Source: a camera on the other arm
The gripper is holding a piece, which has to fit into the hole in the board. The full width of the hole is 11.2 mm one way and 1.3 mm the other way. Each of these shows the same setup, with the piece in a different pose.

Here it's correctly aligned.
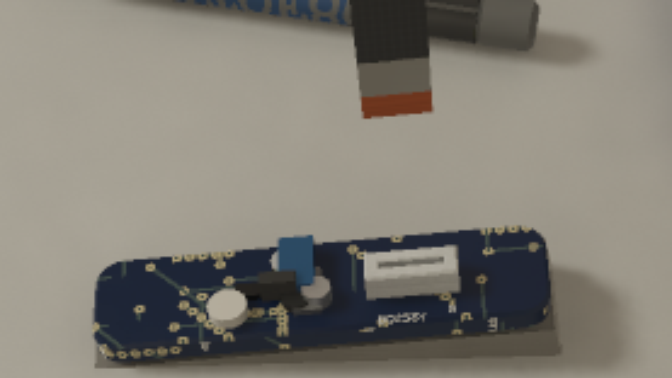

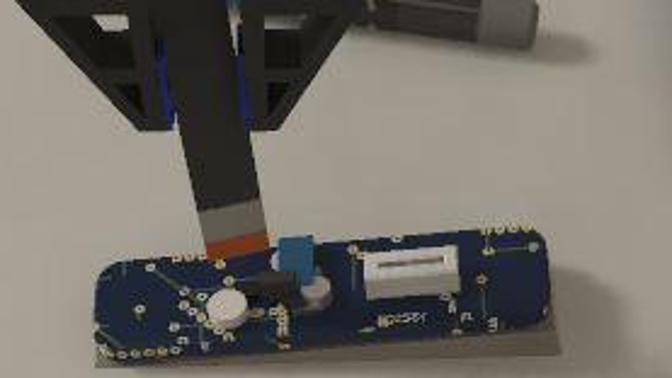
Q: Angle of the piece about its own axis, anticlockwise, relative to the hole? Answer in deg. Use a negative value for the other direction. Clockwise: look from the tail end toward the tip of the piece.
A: 12
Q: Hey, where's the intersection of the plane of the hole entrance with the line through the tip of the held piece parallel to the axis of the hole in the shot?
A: [245, 283]

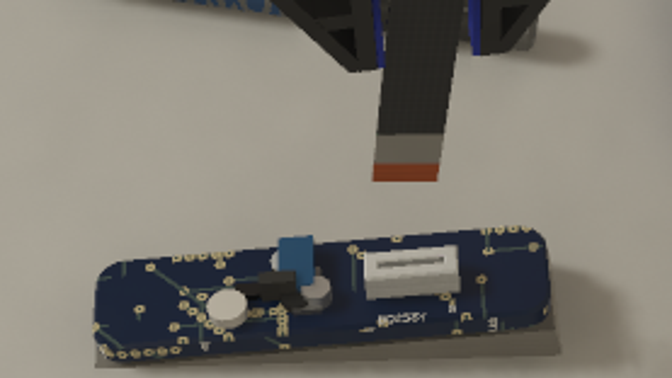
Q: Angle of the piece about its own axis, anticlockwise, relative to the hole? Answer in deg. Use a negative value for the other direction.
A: 3
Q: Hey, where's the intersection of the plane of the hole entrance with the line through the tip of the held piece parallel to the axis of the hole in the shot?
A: [410, 251]

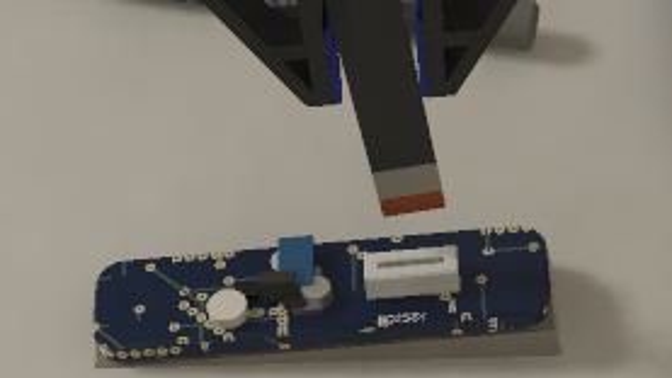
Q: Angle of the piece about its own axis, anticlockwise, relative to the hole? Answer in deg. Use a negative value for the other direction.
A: -2
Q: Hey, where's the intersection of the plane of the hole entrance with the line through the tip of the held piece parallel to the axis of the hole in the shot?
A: [417, 241]

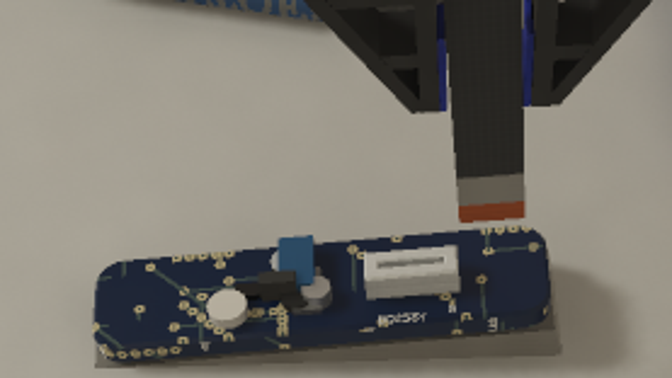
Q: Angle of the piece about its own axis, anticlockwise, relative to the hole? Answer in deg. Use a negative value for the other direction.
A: -2
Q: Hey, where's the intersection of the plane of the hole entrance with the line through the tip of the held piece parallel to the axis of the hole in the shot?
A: [493, 267]

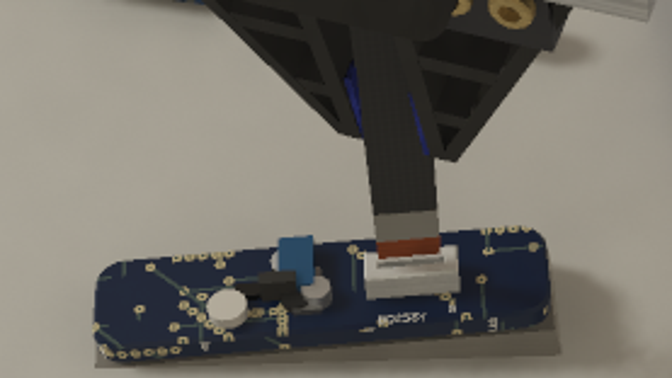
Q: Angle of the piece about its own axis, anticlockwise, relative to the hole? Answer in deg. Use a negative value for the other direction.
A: 0
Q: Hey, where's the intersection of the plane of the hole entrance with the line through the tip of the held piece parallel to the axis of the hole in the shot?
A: [410, 261]
